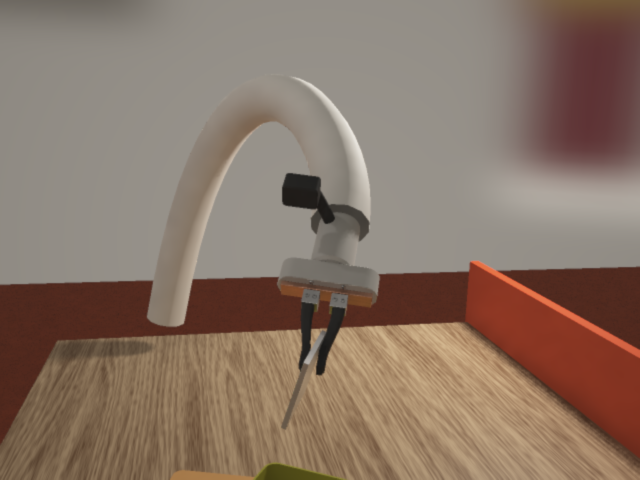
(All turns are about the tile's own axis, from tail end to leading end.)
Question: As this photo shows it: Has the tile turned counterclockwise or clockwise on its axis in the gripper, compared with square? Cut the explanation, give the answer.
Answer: clockwise

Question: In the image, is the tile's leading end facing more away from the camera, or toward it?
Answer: toward
